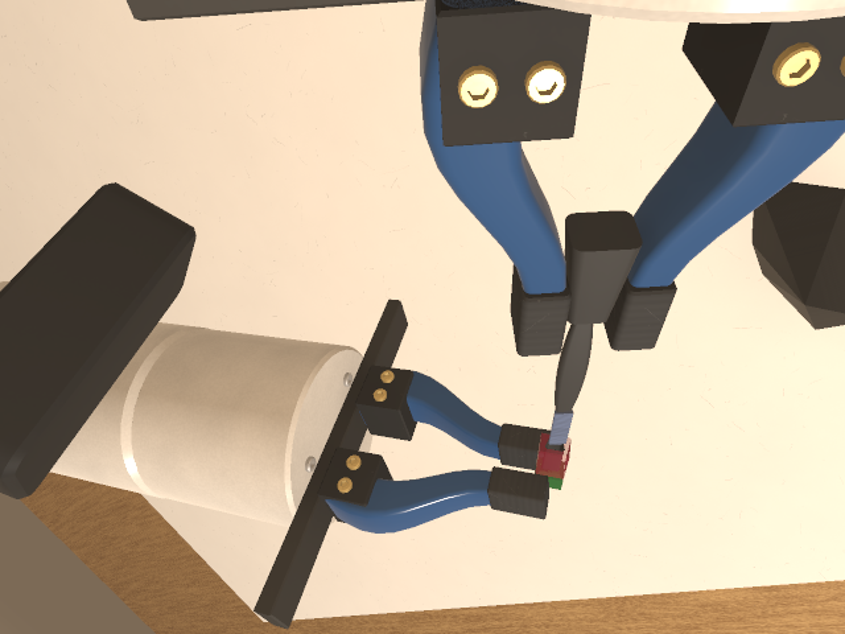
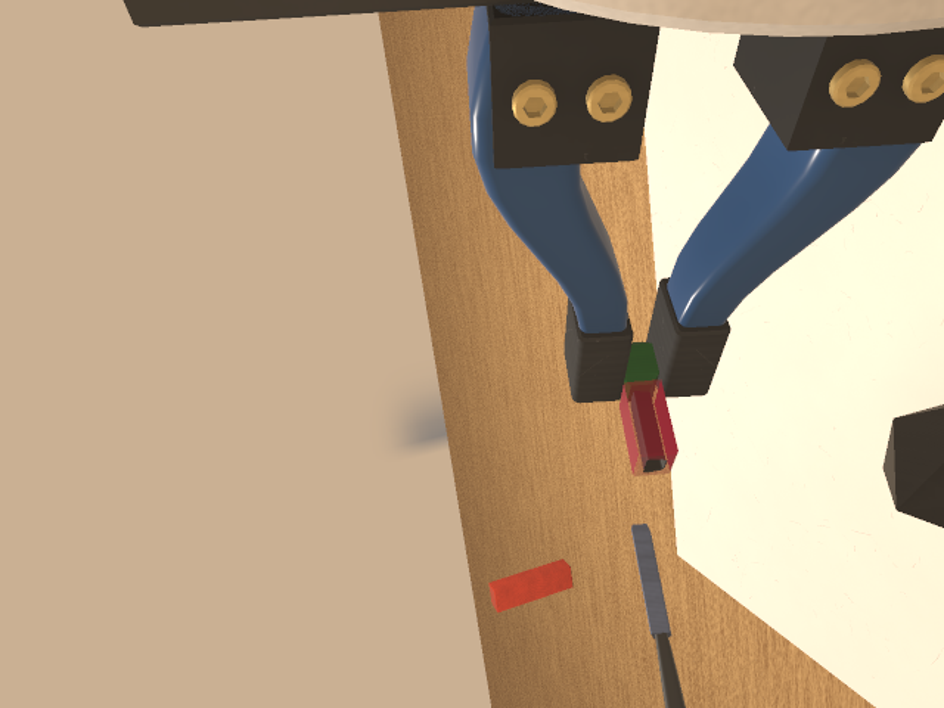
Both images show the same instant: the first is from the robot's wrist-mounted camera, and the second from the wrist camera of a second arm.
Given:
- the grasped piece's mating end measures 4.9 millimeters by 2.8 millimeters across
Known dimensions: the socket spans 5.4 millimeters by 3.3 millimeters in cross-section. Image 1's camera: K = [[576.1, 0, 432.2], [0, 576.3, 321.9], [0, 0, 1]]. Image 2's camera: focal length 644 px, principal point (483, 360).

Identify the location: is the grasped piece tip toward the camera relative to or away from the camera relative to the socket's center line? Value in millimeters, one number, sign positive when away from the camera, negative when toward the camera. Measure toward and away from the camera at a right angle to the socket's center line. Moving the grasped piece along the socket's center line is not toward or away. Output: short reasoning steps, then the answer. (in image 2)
Image 2: tip at (640, 527), socket at (655, 465)
Image 1: tip at (556, 440), socket at (555, 444)
Let g be the gap along the axis, d the offset away from image 2's camera, and s the offset to the right in image 2
s ≈ -4.4 mm
In image 2 it looks 9.4 mm out along the axis: 0.92 g + 0.38 d + 0.01 s = 9.4
In image 1 it looks 0.0 mm across the axis (right is positive): 0.96 d - 0.29 s = 0.0
Solving: g = 10.8 mm, d = -1.3 mm
Answer: -1.3

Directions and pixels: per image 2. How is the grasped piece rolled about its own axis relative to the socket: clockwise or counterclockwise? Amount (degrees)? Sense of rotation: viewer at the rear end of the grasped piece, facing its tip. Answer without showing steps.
14° counterclockwise

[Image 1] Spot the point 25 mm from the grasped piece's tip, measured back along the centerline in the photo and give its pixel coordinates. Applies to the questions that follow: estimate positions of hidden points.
(567, 390)

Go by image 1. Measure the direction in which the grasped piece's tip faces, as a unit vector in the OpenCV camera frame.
[0.06, 0.64, 0.77]

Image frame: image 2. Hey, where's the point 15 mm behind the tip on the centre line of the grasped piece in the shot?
(659, 624)

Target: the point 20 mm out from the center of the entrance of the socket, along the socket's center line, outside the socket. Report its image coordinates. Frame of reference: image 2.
(681, 584)

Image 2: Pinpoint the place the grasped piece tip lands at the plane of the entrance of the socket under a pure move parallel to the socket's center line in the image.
(628, 466)

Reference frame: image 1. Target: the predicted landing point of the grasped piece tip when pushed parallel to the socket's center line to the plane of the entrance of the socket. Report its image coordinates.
(552, 458)
